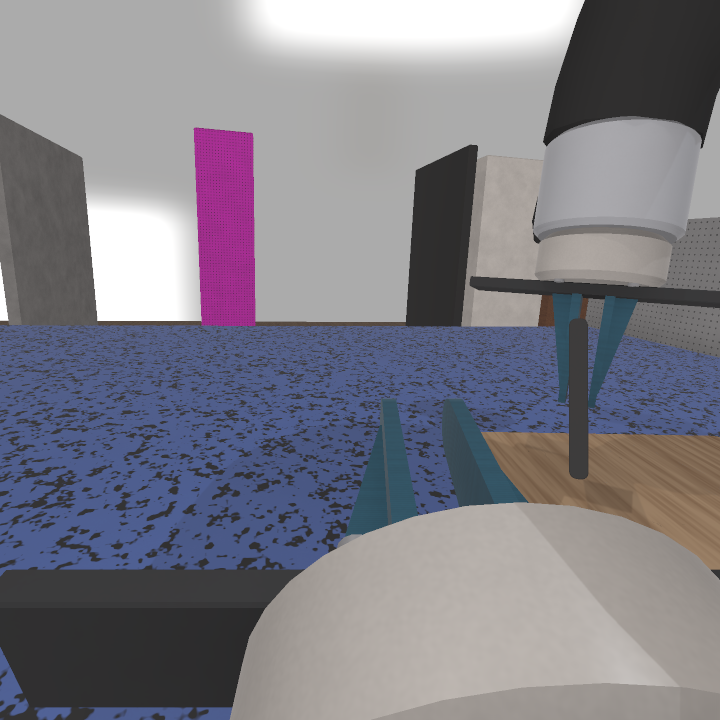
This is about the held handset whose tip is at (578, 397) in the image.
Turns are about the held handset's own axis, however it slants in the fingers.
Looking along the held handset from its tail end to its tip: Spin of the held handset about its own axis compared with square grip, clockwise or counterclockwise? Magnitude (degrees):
clockwise, 8°
